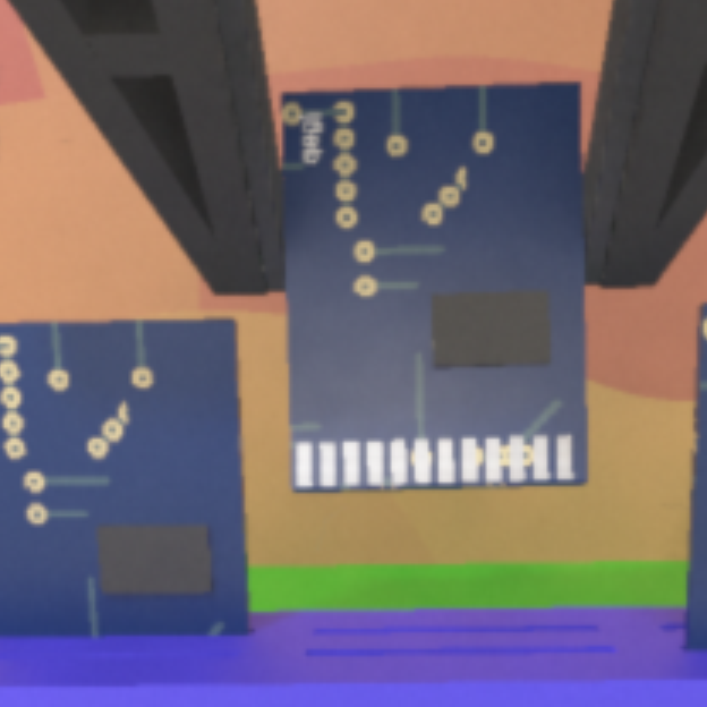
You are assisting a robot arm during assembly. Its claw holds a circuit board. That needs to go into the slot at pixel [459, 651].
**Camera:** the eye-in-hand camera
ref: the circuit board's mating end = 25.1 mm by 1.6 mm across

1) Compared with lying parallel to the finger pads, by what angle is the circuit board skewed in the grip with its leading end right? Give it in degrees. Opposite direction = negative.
1
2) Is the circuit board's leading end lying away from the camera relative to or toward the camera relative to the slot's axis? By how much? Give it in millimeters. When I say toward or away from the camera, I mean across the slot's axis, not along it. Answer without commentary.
Away, 4.9 mm
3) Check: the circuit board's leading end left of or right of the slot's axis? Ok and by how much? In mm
Left, 1.6 mm
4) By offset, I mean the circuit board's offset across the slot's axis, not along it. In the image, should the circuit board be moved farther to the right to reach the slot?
Yes
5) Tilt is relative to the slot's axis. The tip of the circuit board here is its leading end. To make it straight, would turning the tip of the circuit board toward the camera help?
No
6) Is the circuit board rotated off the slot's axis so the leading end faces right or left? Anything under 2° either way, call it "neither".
neither
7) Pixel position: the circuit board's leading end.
[439, 488]
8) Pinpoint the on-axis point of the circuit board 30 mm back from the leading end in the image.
[431, 132]
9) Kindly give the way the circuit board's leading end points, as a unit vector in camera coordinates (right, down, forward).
[0.03, 1.00, 0.03]
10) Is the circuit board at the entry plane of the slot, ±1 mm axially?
No
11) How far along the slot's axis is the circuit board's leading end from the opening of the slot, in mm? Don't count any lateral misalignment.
13.2 mm
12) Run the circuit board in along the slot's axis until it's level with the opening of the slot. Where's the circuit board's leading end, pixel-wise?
[440, 639]
